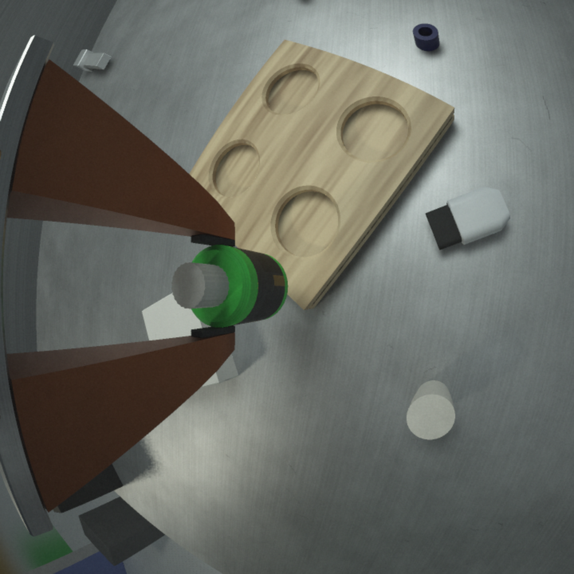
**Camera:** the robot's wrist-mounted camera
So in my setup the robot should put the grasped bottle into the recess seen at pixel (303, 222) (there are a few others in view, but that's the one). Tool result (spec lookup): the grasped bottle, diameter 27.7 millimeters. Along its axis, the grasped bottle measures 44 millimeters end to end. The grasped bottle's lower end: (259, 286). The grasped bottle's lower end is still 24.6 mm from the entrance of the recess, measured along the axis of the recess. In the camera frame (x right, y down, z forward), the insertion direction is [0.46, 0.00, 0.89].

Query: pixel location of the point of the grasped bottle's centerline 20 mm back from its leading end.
(232, 286)
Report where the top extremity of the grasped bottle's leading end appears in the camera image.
(265, 258)
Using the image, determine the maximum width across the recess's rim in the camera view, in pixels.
69
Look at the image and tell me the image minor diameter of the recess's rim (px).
62
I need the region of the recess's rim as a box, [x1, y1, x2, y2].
[273, 188, 336, 256]
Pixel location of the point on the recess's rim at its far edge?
(274, 217)
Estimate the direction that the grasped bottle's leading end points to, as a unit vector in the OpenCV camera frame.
[0.41, 0.01, 0.91]
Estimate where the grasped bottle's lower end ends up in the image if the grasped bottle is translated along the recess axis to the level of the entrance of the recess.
(286, 286)
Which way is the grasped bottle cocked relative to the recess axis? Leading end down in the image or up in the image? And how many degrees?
1 degree down
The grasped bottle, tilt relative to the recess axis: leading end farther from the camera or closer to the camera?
farther
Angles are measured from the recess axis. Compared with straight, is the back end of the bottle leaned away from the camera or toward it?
Toward the camera
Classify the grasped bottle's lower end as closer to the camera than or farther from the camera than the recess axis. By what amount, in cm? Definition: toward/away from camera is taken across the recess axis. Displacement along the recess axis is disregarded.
0.14 cm farther
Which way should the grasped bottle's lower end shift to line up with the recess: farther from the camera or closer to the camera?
closer
